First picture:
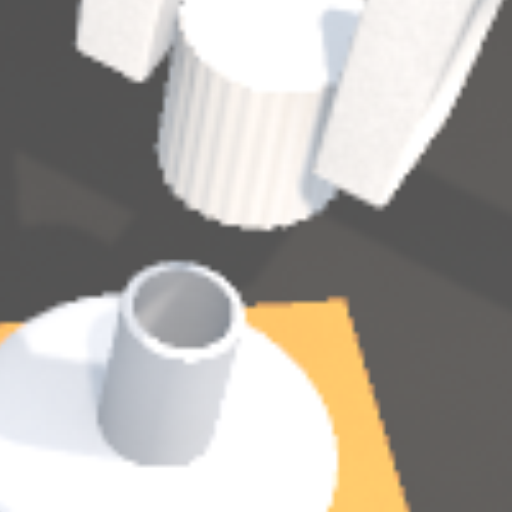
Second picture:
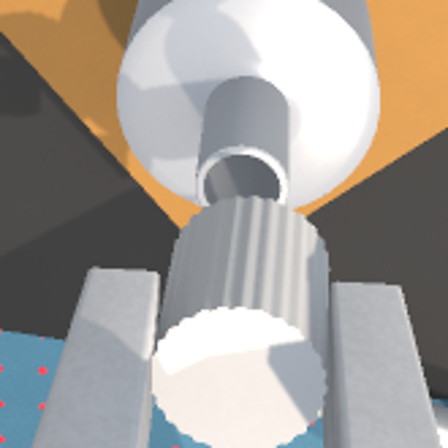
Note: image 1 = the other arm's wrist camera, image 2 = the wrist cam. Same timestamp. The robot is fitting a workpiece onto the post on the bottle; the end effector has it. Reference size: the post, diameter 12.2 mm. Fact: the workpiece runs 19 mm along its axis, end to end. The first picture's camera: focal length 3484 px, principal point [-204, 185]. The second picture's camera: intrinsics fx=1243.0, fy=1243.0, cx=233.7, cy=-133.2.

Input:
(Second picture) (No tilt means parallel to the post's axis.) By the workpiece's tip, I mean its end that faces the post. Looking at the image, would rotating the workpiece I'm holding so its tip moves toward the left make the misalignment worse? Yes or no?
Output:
No
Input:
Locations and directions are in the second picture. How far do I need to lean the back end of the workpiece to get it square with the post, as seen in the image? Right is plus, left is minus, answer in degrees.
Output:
2°
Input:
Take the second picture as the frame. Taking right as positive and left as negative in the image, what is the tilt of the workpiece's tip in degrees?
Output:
2°
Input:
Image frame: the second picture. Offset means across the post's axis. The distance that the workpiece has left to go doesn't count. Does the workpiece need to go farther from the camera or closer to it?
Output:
Farther from the camera, by 3.8 mm.
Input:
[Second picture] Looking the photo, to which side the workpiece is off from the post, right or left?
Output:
Right
